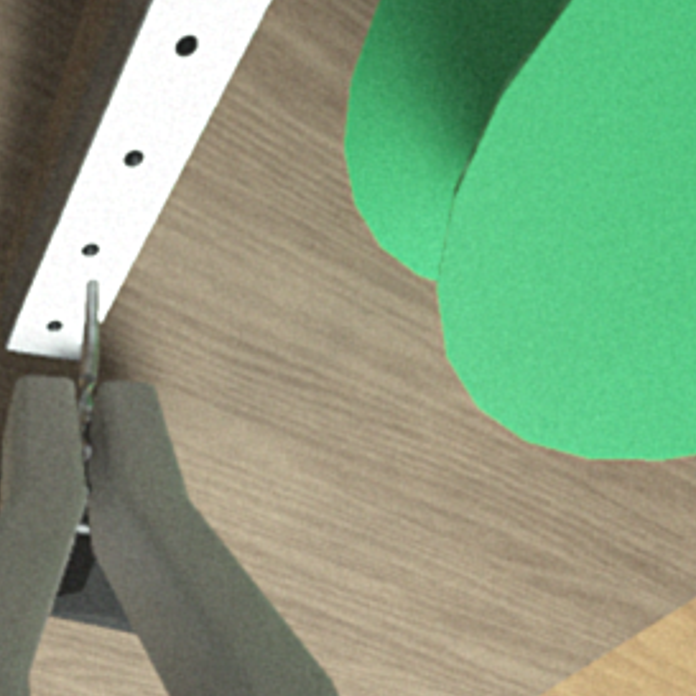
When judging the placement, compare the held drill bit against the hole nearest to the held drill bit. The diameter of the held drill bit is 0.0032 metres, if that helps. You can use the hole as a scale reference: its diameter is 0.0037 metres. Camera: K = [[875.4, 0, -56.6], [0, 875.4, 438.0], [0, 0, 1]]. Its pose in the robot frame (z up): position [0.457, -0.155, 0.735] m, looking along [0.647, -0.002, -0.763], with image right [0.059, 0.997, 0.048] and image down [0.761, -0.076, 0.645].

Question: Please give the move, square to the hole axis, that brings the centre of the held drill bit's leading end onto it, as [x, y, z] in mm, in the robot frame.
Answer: [-1.9, 0.1, 0.4]
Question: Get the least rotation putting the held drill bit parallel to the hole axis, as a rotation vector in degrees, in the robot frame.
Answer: [-8, 0, 2]
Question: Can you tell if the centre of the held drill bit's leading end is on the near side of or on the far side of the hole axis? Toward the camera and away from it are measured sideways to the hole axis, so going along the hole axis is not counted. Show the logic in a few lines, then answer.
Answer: Leading end at (92, 282), hole at (90, 250)
Gap along the axis ≈ 7.3 mm
Pushed straight in, it lands at (89, 258)
Its miss has a component of 7.5 px to the far side
Scale that way ≈ 3.93 px/mm
Offset = 7.5 / 3.93 = 1.9 mm
So: far side
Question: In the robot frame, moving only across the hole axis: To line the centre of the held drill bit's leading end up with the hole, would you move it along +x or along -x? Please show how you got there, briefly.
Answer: Move right ≈ 0.5 mm, along [-0.18, 0.98, 0.10]
Move to the far side ≈ -1.9 mm, along [0.96, 0.20, -0.18]
x: 0.5 × -0.18 + -1.9 × 0.96 = -1.9 mm
So: -x
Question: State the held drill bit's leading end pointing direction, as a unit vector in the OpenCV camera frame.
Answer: [0.14, -0.78, 0.61]
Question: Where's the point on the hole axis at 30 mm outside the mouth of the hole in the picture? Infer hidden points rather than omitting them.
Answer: (108, 362)
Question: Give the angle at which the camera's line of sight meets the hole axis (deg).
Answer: 40°
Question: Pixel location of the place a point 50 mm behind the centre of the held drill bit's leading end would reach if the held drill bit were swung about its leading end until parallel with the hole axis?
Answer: (126, 498)
